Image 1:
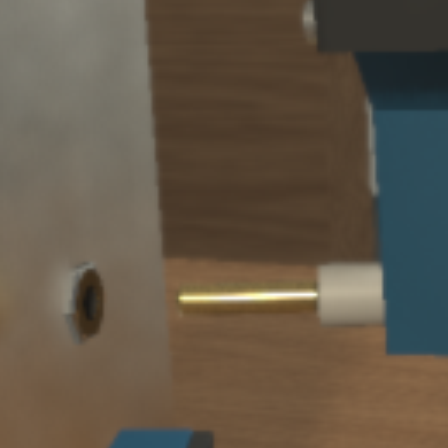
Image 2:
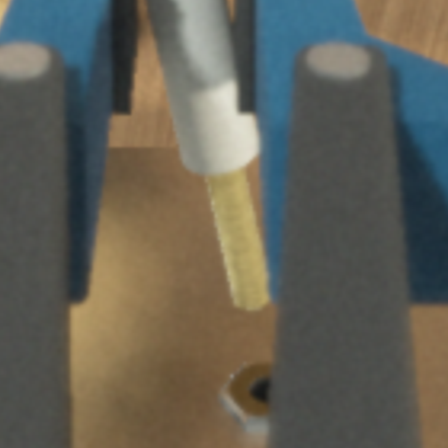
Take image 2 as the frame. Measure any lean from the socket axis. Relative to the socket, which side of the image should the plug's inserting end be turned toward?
Left

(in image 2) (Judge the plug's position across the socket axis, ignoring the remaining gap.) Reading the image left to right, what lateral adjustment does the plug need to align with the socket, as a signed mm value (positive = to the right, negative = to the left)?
+1.8 mm
